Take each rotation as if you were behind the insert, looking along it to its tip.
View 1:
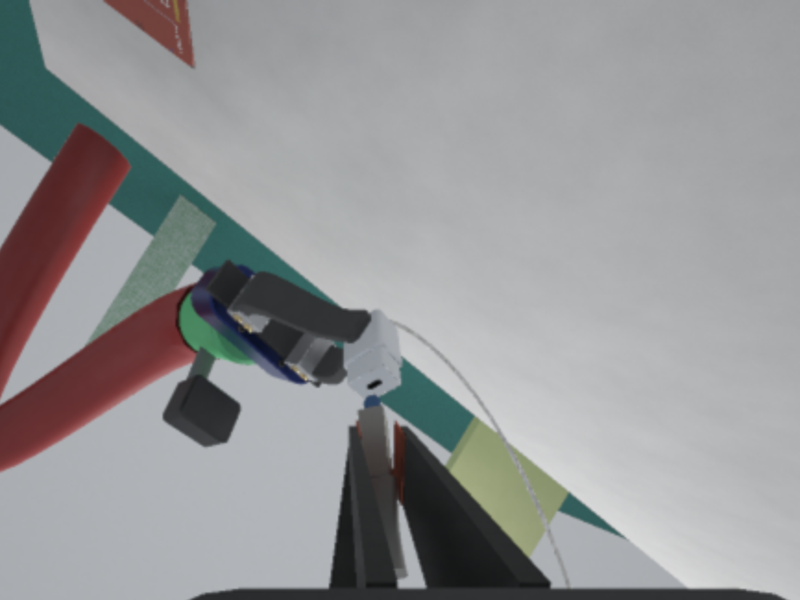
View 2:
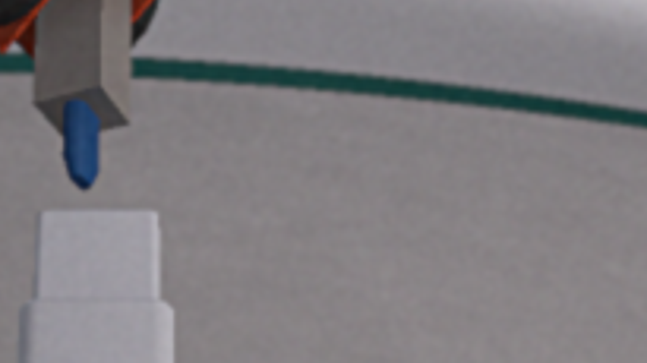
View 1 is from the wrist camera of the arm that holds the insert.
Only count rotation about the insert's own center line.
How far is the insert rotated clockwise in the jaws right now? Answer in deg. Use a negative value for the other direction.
-15.6
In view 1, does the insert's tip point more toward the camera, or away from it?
away
